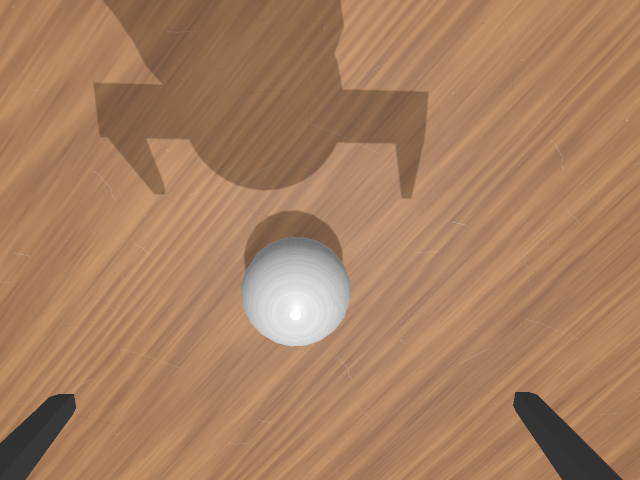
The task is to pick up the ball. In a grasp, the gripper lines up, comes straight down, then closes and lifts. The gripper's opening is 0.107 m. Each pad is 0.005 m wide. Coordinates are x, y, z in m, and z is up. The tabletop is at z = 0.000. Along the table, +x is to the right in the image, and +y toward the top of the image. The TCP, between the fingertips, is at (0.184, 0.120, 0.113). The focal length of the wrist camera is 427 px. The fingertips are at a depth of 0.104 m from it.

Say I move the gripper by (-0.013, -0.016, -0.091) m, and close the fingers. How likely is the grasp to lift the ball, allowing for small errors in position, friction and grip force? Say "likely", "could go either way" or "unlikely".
likely

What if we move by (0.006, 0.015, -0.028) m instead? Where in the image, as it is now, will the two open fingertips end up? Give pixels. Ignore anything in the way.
(138, 295) and (496, 297)
